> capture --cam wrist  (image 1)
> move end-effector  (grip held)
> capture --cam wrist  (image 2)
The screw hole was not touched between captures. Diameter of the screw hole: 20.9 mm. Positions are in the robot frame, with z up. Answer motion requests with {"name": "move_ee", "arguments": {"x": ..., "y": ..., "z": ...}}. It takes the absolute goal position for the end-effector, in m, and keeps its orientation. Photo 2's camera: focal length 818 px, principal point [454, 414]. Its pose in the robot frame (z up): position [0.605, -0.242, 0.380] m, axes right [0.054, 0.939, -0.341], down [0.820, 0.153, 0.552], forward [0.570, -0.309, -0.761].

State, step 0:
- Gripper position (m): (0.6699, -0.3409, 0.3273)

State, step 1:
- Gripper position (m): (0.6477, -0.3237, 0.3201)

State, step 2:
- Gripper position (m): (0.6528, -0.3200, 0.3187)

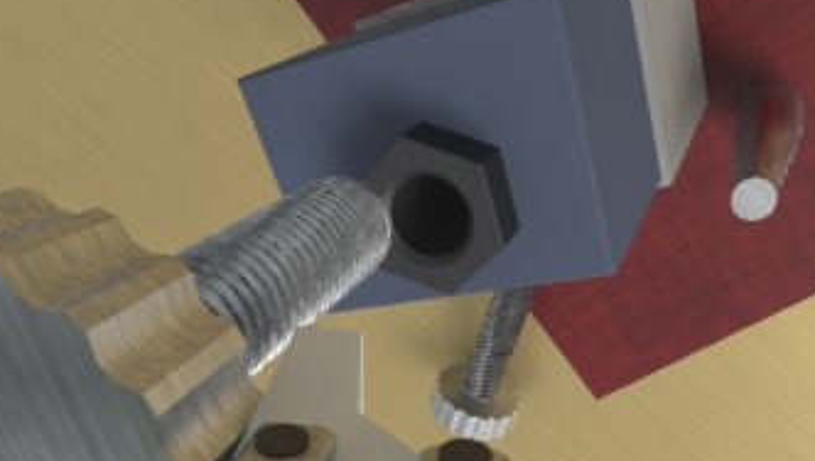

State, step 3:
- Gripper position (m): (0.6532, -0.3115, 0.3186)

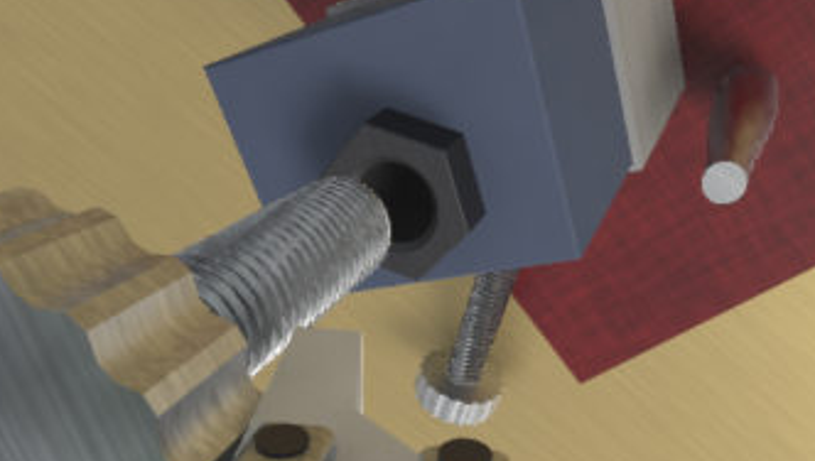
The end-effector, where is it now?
(0.6532, -0.3115, 0.3186)
